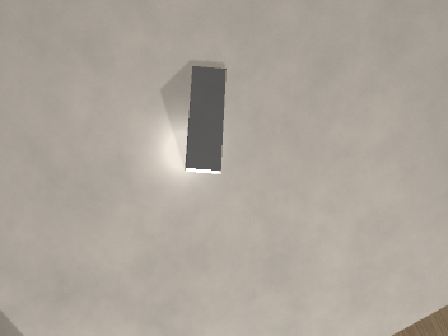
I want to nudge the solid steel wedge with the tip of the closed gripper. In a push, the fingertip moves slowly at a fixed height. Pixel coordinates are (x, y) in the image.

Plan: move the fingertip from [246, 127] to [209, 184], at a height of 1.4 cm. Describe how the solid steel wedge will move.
It slides, and turns clockwise by about 25° (seen from above).
